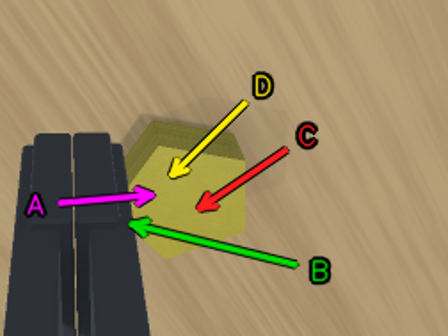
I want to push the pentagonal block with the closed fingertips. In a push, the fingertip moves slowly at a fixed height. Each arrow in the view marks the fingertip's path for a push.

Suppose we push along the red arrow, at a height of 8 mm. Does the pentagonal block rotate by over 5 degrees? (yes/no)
yes
